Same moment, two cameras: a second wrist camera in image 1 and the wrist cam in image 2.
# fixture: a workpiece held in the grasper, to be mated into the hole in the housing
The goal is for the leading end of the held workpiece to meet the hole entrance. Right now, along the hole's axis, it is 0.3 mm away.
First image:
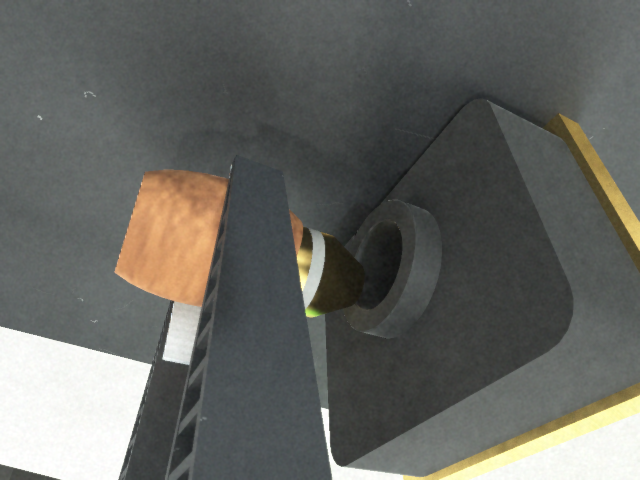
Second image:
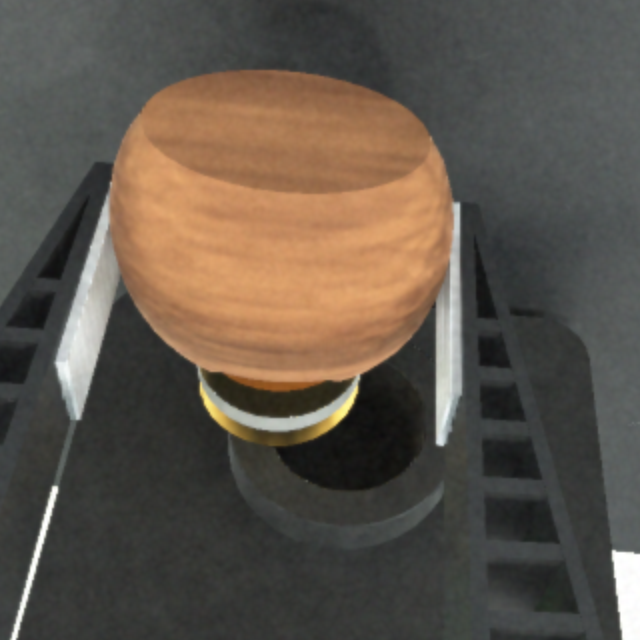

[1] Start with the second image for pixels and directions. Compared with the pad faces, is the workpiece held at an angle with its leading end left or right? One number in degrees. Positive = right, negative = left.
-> 1
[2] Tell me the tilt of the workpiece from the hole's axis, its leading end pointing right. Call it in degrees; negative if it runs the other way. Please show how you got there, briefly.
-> Leading end at (279, 411)
50 mm back along its center line: (285, 249)
If it were straight, that would be at (289, 246)
The difference has a component of 3.6 px left
At about 6.52 px/mm, that's 3.6 / 6.52 = 0.6 mm
Its back end leans asin(0.6 / 50) = 1° that way, so its leading end points right
Answer: 1
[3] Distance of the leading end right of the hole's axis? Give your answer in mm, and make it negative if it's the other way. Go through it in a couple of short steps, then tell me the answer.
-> Leading end at (279, 411), hole at (348, 417)
Gap along the axis ≈ 0.3 mm
Pushed straight in, it lands at (279, 412)
Its miss has a component of 69.3 px left
Scale that way ≈ 5.17 px/mm
Offset = 69.3 / 5.17 = 13.4 mm
Answer: -13.4
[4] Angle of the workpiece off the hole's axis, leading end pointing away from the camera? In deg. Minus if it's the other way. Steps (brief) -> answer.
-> Leading end at (279, 411)
50 mm back along its center line: (285, 249)
If it were straight, that would be at (289, 246)
The difference has a component of 3.5 px closer to the camera
At about 4.93 px/mm, that's 3.5 / 4.93 = 0.7 mm
Its back end leans asin(0.7 / 50) = 1° that way, so its leading end points farther from the camera
Answer: 1
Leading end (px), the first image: (353, 284)
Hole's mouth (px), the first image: (374, 264)
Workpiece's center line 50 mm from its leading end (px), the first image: (215, 247)
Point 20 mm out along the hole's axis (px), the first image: (321, 247)
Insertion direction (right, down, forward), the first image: [0.89, 0.29, 0.36]
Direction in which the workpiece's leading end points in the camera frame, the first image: [0.89, 0.27, 0.37]
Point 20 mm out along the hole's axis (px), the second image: (357, 361)
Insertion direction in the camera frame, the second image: [-0.18, 0.65, 0.74]
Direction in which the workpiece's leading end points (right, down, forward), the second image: [-0.17, 0.64, 0.75]
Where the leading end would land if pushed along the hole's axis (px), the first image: (353, 285)
